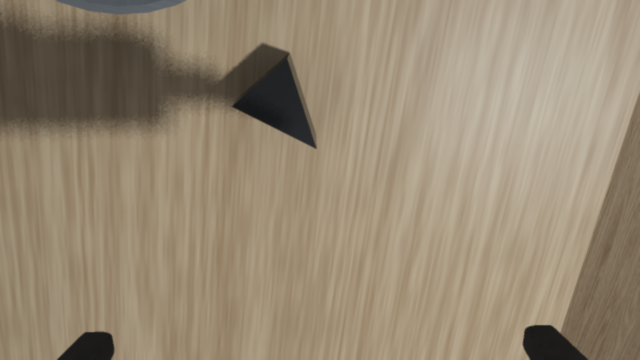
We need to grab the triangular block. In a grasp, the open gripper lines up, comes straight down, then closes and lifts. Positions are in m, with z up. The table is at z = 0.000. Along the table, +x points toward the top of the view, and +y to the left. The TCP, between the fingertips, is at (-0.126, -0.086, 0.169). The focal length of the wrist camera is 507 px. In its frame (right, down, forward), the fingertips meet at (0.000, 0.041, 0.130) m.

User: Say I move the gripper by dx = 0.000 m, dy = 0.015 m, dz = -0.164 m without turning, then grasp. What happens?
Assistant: The fingers miss it, and close on air.

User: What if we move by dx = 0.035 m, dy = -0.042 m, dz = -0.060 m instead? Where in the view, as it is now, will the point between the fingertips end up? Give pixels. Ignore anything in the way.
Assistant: (439, 144)
